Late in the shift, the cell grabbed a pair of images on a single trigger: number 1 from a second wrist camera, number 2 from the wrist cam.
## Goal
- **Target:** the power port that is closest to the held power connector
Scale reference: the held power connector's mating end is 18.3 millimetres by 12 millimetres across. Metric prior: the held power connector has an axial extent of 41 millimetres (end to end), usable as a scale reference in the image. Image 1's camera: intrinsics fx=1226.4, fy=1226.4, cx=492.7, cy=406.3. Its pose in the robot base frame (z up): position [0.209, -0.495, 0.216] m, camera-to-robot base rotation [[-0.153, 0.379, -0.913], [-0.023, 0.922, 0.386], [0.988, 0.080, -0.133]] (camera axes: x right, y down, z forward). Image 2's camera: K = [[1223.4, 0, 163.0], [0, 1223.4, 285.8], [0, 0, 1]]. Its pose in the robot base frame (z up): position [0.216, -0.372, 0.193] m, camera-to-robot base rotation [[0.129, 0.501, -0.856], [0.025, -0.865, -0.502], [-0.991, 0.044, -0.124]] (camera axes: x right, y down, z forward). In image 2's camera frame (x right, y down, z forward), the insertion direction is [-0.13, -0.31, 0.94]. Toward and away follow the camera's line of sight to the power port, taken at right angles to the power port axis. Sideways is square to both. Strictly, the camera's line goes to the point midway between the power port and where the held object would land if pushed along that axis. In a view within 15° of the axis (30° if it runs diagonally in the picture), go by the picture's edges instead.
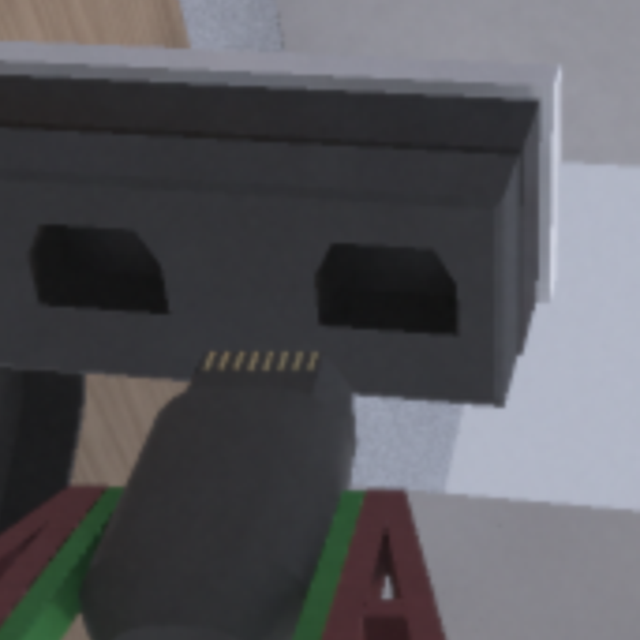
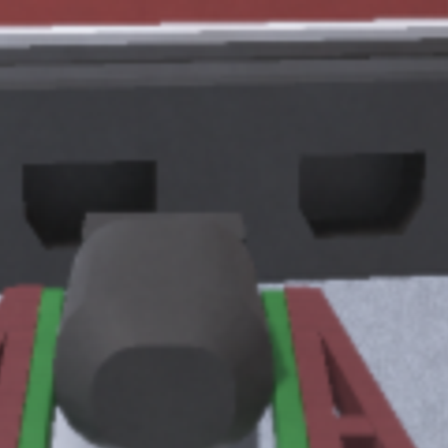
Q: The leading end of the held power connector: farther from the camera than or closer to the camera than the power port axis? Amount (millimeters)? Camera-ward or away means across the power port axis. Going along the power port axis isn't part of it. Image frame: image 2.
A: Farther, 2.5 mm
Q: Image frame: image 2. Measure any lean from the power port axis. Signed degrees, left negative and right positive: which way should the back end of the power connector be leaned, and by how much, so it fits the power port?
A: +7.2°
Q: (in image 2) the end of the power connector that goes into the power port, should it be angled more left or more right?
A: left
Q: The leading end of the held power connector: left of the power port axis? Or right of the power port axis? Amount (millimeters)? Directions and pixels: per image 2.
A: Right, 6.4 mm
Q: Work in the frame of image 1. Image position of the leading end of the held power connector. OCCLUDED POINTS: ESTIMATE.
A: (270, 396)
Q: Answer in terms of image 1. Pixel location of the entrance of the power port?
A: (385, 289)
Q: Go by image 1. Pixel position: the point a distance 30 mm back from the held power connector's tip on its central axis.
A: (212, 581)
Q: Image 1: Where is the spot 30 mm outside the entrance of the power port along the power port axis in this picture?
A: (322, 424)
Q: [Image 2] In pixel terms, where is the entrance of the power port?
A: (90, 205)
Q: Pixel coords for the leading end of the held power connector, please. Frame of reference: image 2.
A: (163, 260)
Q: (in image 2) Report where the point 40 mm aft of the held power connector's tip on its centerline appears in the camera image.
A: (163, 395)
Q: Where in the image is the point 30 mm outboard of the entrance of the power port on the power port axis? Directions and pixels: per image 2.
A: (109, 270)
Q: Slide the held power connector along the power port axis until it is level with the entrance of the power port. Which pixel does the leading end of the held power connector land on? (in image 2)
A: (139, 206)
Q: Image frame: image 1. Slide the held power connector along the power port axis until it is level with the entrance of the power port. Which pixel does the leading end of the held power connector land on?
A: (333, 283)
